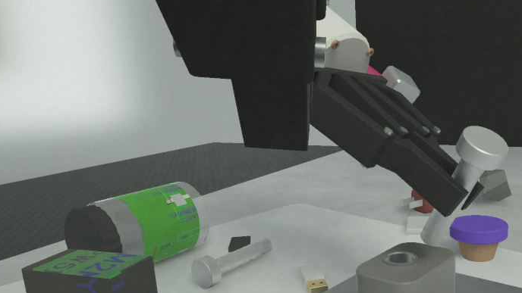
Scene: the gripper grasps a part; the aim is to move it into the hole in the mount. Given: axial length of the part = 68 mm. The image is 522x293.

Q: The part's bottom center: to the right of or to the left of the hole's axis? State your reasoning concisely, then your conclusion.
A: Bottom at (429, 239), hole at (399, 257)
Gap along the axis ≈ 11.7 mm
Pushed straight in, it lands at (429, 260)
Its miss has a component of 29.7 px to the right
Scale that way ≈ 1.84 px/mm
Offset = 29.7 / 1.84 = 16.1 mm
Answer: right
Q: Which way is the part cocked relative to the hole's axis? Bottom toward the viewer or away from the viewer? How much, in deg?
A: 26 deg away
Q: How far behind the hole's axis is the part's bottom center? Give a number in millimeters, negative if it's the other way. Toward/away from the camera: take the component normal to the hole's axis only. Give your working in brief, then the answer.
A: Bottom at (429, 239), hole at (399, 257)
Gap along the axis ≈ 11.7 mm
Pushed straight in, it lands at (429, 260)
Its miss has a component of 2.6 px toward the viewer
Scale that way ≈ 0.68 px/mm
Offset = 2.6 / 0.68 = 3.8 mm
Answer: -3.8
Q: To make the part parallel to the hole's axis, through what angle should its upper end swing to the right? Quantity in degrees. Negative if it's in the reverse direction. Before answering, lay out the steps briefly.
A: Bottom at (429, 239)
50 mm back along its center line: (468, 170)
If it were straight, that would be at (428, 147)
The difference has a component of 37.4 px to the right
At about 2.07 px/mm, that's 37.4 / 2.07 = 18.1 mm
Its upper end leans asin(18.1 / 50) = 21° that way, so its bottom points to the left
Answer: -21
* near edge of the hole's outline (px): (399, 262)
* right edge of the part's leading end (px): (437, 241)
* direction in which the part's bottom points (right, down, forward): [-0.27, 0.73, 0.63]
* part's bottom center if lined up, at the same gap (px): (399, 237)
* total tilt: 33 deg
